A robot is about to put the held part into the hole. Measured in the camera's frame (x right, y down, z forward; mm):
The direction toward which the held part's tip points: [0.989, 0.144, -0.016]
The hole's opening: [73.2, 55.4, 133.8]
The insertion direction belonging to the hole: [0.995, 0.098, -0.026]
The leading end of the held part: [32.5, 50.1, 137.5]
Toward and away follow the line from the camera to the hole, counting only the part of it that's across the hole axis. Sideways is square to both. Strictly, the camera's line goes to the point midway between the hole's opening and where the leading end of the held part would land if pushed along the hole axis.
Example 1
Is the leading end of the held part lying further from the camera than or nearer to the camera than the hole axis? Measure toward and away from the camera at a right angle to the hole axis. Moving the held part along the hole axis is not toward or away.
Further

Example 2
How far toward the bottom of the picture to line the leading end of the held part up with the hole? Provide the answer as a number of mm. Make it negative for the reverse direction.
2

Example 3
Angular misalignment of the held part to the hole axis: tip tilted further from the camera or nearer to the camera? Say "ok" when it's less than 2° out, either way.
ok

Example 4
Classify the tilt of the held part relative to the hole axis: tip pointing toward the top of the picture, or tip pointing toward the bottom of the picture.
Down
